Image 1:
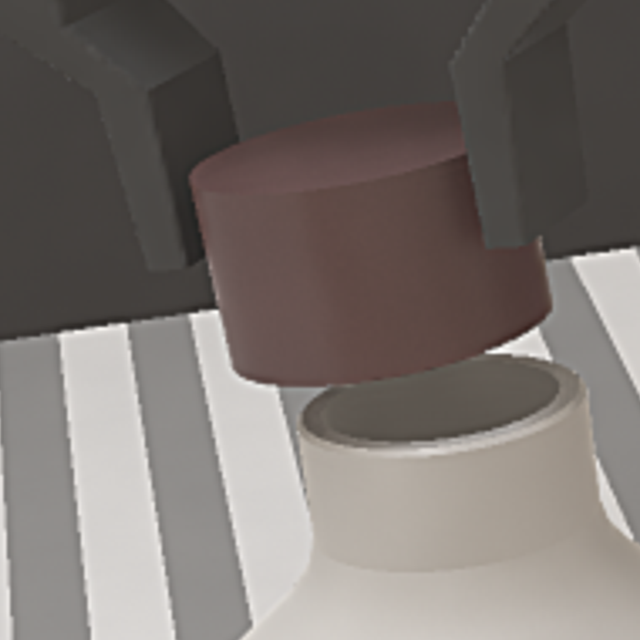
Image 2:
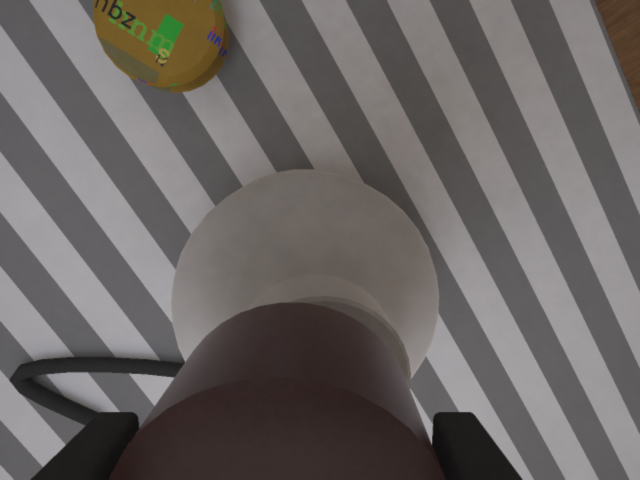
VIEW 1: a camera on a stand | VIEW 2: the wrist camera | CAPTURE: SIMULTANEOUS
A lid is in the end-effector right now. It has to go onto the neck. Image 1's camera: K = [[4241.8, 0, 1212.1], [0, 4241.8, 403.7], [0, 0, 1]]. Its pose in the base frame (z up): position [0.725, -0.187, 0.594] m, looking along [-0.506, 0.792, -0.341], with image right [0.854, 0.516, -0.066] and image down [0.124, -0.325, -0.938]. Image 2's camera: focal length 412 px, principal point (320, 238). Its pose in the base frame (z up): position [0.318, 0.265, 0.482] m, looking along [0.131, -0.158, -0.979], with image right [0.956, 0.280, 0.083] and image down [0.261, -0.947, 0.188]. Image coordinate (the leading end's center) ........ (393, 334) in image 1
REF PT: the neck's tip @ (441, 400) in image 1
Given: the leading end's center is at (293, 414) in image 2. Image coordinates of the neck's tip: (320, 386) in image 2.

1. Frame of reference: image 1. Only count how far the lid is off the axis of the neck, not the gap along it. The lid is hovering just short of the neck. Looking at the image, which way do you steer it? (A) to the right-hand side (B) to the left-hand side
A

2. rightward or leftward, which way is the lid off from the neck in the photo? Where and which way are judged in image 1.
leftward

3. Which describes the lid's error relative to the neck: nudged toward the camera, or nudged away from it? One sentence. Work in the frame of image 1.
It's nudged away from the camera.

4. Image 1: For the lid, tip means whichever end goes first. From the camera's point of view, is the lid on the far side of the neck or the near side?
The far side

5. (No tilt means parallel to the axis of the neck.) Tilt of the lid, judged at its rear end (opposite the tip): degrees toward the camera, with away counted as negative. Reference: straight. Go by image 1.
-3°

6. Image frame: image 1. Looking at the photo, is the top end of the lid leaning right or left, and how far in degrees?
Left, 4°

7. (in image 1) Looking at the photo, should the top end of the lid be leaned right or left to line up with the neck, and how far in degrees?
Right, 4°
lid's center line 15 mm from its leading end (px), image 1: (371, 230)
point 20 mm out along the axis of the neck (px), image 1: (422, 262)
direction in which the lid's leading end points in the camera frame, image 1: [0.14, 0.94, 0.30]
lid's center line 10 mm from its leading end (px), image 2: (288, 450)
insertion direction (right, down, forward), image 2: [-0.08, -0.19, 0.98]
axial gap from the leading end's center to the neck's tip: 9 mm
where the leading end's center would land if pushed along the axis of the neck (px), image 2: (292, 387)
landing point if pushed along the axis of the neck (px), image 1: (402, 398)

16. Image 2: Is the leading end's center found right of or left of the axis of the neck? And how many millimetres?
left, 6 mm

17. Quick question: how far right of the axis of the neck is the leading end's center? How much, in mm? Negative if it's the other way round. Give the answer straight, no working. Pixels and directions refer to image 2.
-6
